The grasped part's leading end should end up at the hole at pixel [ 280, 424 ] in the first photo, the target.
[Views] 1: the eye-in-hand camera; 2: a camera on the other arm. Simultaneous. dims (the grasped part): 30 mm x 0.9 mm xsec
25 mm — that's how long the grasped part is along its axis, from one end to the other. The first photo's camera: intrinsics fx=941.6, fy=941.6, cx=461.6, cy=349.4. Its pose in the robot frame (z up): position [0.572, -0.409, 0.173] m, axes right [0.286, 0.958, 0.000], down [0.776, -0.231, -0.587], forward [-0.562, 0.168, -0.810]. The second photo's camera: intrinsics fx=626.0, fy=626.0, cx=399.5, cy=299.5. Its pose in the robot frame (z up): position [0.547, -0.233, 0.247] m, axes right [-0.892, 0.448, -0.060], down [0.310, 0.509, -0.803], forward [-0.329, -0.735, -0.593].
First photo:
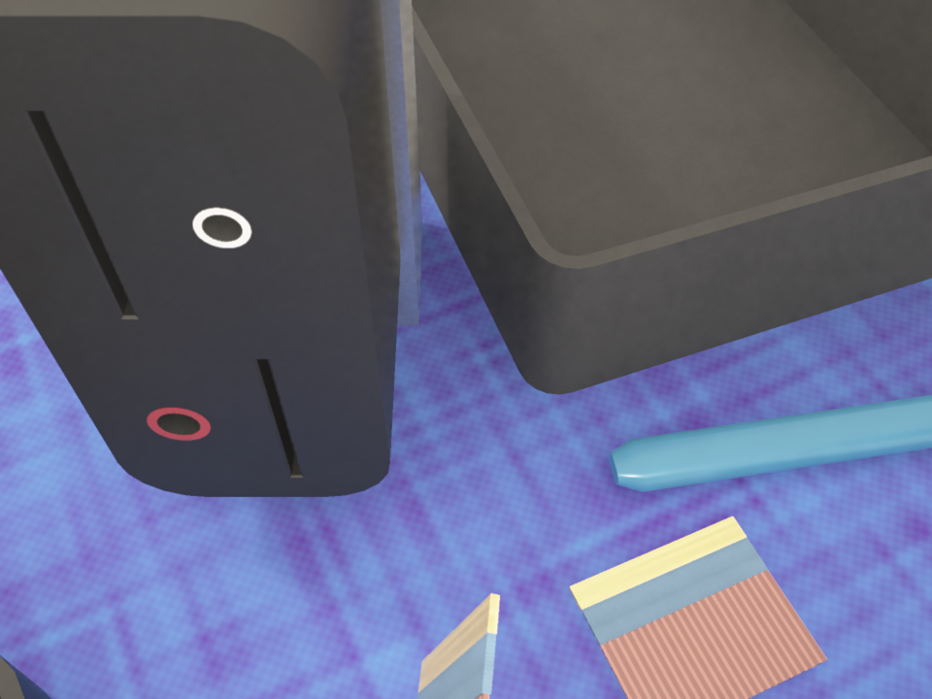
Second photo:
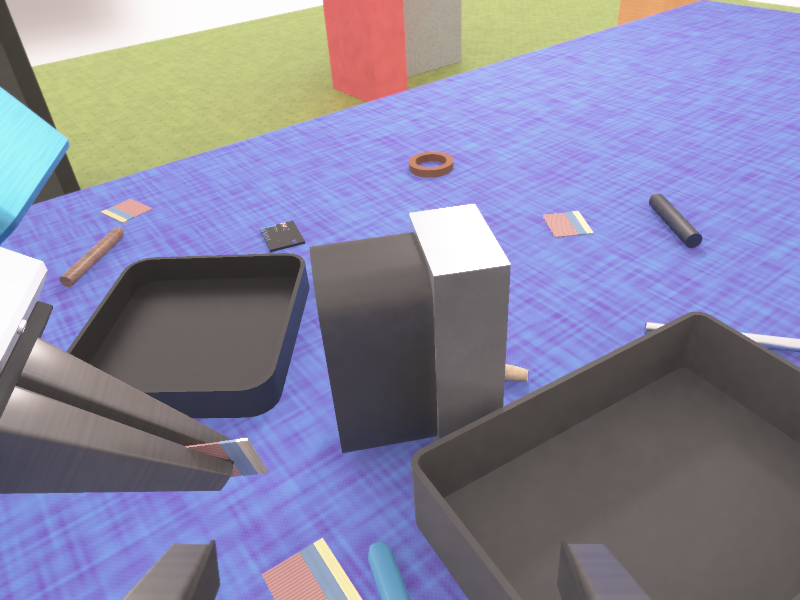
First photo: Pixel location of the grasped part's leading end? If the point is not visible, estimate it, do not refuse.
(456, 631)

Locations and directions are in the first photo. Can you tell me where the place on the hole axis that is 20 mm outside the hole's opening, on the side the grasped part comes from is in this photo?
(262, 560)

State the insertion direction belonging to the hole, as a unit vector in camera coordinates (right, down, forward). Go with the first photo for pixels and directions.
[0.00, -0.81, 0.59]

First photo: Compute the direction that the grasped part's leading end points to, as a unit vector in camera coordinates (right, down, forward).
[0.10, -0.83, 0.55]

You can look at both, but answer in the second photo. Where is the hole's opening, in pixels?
(334, 402)

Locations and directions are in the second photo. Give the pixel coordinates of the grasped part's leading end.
(258, 456)

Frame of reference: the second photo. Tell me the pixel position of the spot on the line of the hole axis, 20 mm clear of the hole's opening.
(285, 410)

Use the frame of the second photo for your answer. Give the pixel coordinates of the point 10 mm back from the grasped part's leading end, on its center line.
(231, 459)

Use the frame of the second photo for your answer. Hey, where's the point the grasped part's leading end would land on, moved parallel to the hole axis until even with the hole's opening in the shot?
(339, 441)

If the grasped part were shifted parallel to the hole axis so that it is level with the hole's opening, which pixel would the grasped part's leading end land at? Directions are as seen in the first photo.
(457, 411)

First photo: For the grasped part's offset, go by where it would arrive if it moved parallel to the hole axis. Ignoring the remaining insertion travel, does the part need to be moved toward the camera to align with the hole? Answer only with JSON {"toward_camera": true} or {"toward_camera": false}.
{"toward_camera": false}

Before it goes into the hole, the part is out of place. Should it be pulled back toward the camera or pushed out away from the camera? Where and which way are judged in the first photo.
Pushed out

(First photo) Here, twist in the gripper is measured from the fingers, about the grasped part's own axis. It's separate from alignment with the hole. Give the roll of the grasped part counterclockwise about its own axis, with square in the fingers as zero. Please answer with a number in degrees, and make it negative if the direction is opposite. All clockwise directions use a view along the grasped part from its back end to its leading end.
-15.9

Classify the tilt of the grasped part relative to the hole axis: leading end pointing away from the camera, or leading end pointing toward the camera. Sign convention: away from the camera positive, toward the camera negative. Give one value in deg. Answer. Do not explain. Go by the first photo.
-3.3

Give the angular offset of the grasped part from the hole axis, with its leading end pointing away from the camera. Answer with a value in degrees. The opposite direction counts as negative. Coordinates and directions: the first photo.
-3.3

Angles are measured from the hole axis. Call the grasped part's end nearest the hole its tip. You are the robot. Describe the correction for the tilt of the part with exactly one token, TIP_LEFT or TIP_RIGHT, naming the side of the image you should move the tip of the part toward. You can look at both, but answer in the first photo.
TIP_LEFT

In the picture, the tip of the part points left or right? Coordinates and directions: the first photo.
right

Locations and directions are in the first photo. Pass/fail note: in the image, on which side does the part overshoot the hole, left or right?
Right

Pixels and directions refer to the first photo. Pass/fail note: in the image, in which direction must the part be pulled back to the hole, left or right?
Left

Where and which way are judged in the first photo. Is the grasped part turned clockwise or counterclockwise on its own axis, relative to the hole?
Clockwise

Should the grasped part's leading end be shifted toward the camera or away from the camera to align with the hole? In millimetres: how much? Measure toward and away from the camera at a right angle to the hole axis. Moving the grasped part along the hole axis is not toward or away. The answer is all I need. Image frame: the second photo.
19 mm away

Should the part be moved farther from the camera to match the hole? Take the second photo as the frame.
Yes
